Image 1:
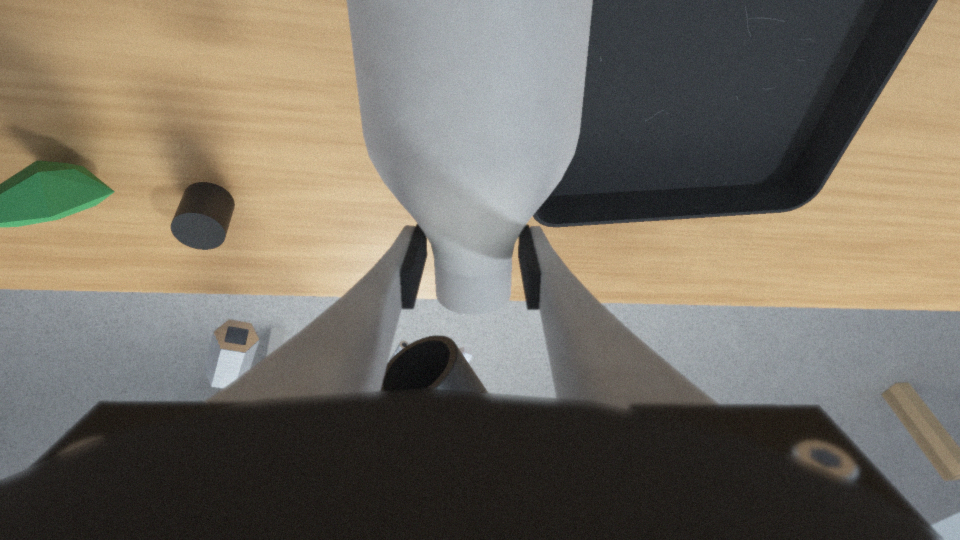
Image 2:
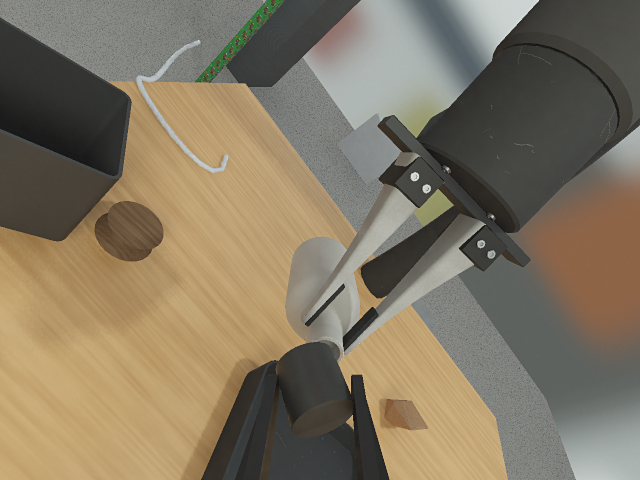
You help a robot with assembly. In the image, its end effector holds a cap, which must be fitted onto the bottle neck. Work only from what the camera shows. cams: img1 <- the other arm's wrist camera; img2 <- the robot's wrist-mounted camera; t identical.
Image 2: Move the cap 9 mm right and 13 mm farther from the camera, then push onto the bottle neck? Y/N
No. Tilt the cap's rear end 18° left and 18° closer to the camera, pivoting on its leading end. Then make that move, and guide it straight on.
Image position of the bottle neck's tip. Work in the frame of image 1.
x=473, y=293
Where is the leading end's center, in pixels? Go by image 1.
x=416, y=368
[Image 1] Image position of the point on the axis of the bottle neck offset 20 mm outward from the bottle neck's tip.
x=474, y=353
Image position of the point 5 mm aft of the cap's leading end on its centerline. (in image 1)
x=425, y=380
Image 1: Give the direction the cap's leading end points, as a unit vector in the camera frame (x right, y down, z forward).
[-0.44, -0.76, -0.48]
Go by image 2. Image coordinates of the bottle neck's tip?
x=324, y=353
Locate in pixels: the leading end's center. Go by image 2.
x=304, y=361
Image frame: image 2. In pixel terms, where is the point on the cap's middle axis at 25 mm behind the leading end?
x=324, y=418
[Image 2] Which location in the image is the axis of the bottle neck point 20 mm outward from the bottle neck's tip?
x=325, y=383
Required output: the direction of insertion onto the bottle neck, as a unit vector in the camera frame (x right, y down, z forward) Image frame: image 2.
[-0.02, -0.34, 0.94]
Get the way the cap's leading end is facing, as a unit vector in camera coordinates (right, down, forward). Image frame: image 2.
[-0.33, -0.59, 0.74]
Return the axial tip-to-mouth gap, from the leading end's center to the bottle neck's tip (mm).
22 mm
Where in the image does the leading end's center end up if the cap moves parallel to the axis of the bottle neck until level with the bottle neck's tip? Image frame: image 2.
x=305, y=330
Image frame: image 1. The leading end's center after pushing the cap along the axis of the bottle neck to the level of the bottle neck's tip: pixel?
x=410, y=302
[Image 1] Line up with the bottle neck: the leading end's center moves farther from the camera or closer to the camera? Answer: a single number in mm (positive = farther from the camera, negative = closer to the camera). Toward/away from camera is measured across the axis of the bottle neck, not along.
2
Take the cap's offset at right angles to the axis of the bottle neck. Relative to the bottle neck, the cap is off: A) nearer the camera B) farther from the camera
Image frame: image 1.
A
